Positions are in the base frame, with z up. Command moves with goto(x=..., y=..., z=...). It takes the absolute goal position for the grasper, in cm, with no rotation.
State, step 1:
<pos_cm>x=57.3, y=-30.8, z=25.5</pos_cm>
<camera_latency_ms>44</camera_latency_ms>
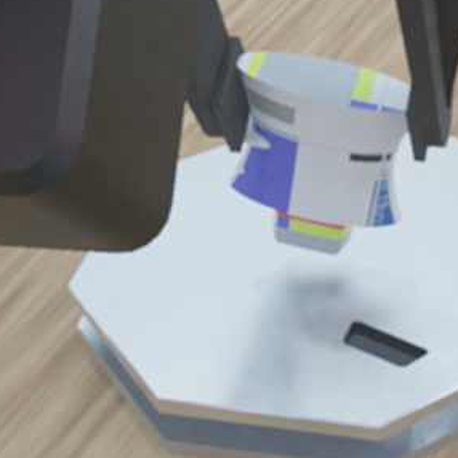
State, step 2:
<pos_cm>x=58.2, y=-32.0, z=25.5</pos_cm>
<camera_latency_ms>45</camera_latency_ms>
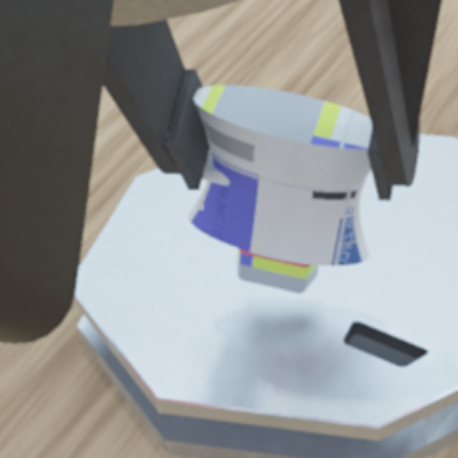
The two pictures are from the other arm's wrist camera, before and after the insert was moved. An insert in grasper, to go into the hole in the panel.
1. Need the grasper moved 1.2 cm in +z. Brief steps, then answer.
Now at x=58.2, y=-32.0, z=25.5
Move by x=0.0, y=0.0, z=1.2
x: 58.2 + 0.0 = 58.2
y: -32.0 + 0.0 = -32.0
z: 25.5 + 1.2 = 26.7
=> goto(x=58.2, y=-32.0, z=26.7)

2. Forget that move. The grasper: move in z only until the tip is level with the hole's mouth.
goto(x=58.2, y=-32.0, z=24.9)

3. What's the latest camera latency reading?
45 ms

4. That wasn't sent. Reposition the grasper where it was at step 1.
goto(x=57.3, y=-30.8, z=25.5)
